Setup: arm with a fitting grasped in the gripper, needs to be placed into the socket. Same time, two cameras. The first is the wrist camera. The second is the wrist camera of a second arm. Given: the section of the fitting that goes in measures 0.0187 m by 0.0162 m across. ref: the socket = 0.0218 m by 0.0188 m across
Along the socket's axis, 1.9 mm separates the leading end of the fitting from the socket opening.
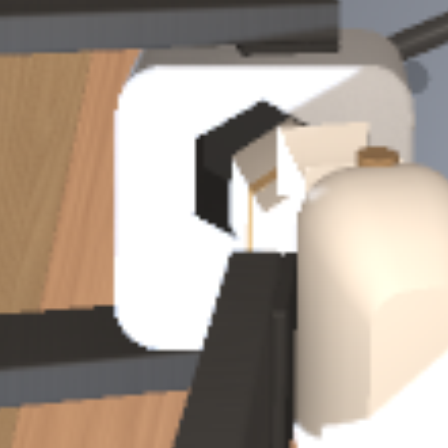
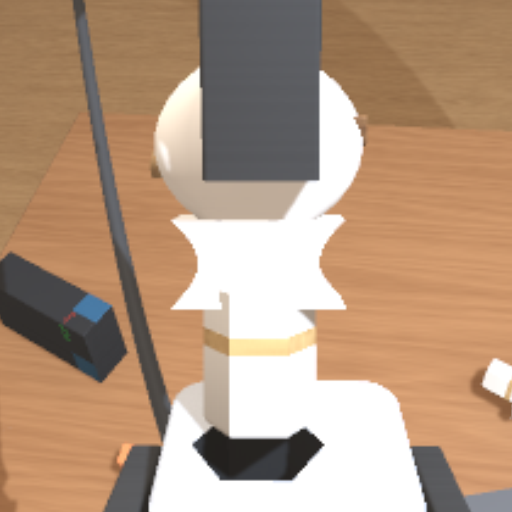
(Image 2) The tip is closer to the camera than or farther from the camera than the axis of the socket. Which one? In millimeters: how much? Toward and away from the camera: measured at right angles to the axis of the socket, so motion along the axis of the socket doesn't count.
Farther, 3.5 mm
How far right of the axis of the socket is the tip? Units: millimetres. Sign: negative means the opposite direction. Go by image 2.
0.4
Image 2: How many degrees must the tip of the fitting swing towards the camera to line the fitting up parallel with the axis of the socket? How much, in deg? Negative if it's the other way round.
-13
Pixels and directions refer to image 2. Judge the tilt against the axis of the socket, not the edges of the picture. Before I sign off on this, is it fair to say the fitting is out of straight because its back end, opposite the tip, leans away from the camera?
Yes
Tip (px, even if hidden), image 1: (287, 183)
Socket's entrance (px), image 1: (262, 176)
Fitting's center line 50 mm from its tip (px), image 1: (394, 349)
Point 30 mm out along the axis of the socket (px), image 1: (255, 266)
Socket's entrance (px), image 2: (258, 444)
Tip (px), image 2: (260, 421)
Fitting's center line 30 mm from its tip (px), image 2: (259, 239)
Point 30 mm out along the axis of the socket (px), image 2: (256, 268)
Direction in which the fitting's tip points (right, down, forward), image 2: [0.01, 1.00, -0.07]
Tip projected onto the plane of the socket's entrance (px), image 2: (260, 432)
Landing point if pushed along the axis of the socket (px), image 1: (287, 178)
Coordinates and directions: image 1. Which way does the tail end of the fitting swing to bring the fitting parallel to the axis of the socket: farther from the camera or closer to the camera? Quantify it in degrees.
Farther, 1°
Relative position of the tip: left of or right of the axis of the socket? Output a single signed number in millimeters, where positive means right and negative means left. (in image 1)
3.5
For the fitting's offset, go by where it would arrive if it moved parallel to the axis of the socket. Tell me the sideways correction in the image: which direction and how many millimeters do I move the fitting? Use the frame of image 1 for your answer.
Left, 3.5 mm
